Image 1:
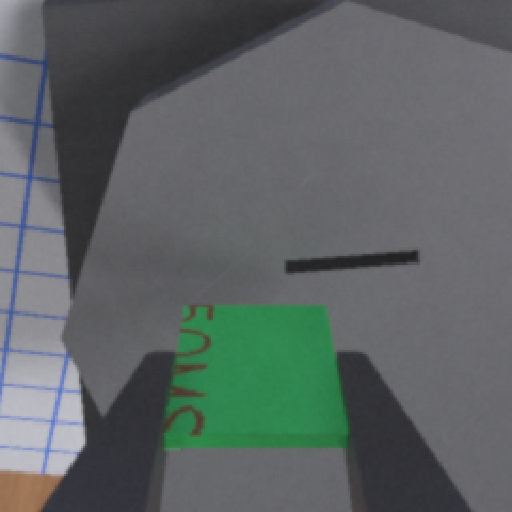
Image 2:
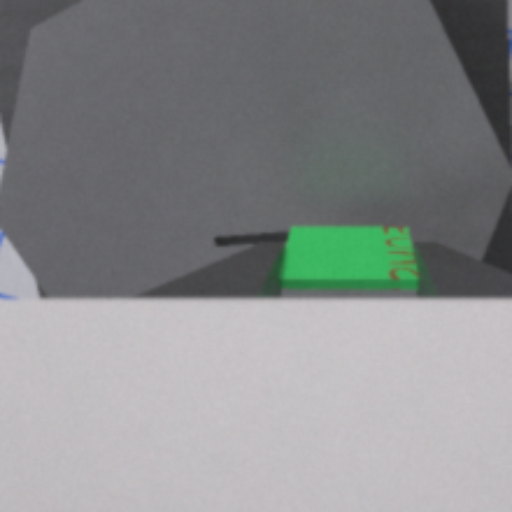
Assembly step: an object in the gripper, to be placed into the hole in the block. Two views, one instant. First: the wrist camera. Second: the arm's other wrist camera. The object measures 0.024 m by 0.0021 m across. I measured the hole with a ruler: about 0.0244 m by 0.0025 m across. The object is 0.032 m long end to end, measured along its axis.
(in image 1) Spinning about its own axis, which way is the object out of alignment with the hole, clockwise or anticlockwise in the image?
It's out clockwise.

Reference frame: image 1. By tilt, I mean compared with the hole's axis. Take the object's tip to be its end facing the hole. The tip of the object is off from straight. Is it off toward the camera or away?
toward

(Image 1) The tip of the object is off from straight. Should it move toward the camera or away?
away

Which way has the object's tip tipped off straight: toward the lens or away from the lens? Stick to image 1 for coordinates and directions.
Toward the lens, by 7°.

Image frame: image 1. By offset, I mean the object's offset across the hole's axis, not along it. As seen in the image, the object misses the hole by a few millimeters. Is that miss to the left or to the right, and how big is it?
To the left, 18.1 mm

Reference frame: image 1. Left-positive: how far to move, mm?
-18.1 mm

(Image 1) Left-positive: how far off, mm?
18.1 mm

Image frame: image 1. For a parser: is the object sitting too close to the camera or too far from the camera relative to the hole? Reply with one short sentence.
It is too far from the camera.
